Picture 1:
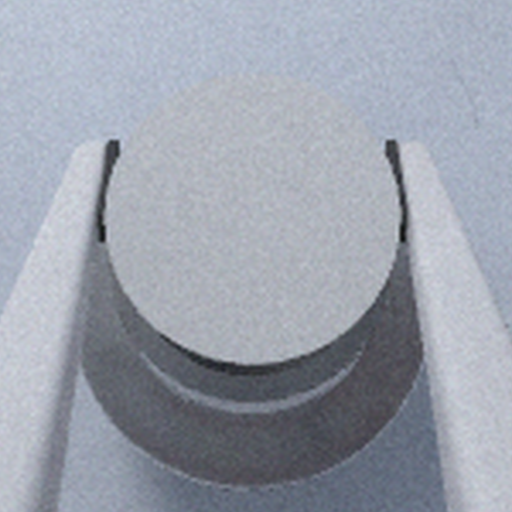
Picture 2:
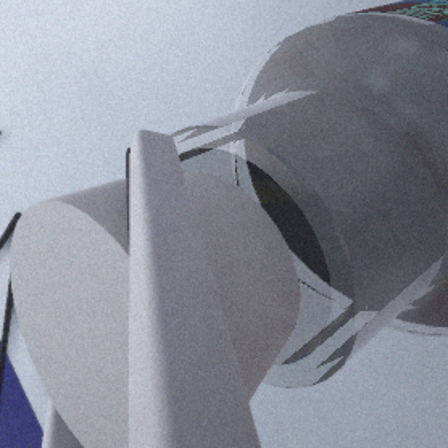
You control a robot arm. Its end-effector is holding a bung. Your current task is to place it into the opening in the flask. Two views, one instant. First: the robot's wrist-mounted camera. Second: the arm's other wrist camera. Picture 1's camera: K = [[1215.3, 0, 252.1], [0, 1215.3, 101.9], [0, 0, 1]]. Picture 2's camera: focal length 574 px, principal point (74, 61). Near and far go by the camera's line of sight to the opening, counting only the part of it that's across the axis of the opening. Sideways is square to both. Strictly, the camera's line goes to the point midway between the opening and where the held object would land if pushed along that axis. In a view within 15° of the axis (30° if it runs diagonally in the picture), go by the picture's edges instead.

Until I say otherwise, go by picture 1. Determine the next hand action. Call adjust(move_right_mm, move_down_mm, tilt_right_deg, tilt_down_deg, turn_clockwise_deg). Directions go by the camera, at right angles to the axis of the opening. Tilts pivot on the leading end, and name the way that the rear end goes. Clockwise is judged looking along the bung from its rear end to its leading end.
adjust(-0.1, -0.1, 0, 0, 0)
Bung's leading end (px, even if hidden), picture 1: (251, 252)
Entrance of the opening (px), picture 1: (251, 254)
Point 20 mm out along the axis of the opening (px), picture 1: (251, 224)
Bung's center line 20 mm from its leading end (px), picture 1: (252, 221)
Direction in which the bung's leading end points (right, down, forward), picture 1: [0.00, 0.30, 0.96]
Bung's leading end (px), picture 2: (217, 260)
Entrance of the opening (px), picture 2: (227, 254)
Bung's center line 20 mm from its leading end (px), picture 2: (112, 321)
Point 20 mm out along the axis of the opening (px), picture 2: (126, 312)
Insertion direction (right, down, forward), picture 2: [0.79, -0.17, 0.59]
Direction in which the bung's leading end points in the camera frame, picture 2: [0.79, -0.17, 0.59]
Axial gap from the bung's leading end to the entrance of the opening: 0.0024 m
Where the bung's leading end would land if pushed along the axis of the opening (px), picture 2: (228, 254)
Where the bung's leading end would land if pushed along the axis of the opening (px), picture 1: (251, 255)
